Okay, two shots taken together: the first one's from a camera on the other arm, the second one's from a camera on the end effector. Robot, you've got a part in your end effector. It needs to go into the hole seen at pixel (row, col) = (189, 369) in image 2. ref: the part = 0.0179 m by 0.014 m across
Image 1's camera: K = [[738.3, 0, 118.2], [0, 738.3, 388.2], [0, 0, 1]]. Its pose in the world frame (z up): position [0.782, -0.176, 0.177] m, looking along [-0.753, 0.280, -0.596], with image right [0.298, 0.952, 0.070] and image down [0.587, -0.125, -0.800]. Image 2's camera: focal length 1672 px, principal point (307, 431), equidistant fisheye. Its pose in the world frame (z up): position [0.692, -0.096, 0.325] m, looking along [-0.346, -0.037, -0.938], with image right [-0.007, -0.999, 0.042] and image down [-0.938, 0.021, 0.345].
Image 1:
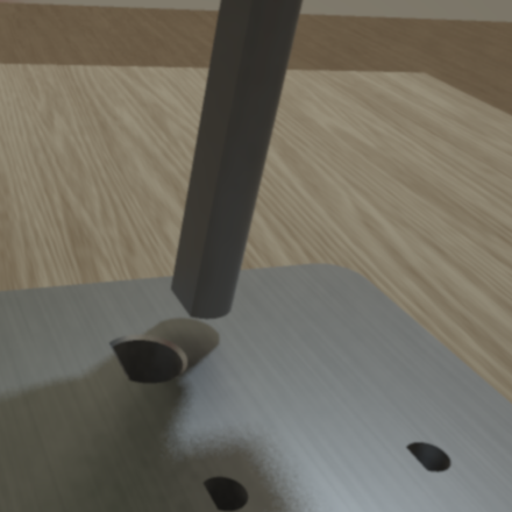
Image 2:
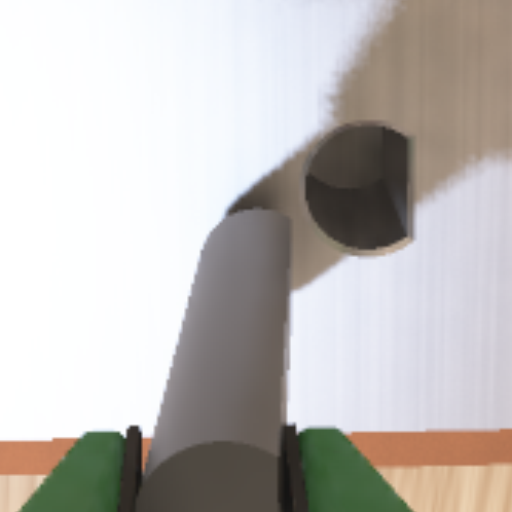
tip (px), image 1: (198, 301)
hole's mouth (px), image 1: (144, 357)
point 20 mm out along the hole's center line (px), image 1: (152, 288)
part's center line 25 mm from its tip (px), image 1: (216, 211)
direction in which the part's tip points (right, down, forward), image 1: [-0.11, 0.81, 0.58]
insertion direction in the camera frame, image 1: [-0.07, 0.80, 0.60]
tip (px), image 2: (258, 266)
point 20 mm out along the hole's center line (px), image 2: (380, 218)
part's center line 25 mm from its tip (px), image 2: (252, 313)
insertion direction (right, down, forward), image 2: [-0.04, -0.35, 0.94]
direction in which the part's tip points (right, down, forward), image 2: [0.00, -0.35, 0.94]
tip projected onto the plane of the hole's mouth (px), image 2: (257, 251)
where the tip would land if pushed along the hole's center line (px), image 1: (193, 330)
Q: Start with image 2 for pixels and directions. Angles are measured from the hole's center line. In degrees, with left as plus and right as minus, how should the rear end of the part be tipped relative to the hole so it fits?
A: -3°
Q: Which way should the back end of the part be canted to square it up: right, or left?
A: It should be canted right.
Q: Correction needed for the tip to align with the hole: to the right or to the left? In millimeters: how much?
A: 17.3 mm right
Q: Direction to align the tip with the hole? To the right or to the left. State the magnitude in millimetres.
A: 17.3 mm right
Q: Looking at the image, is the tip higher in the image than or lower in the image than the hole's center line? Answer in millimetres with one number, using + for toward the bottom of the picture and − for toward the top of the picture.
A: +9.8
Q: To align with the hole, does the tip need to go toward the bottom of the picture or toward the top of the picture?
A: up
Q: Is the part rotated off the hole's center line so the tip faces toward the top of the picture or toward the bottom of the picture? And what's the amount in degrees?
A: 0 deg
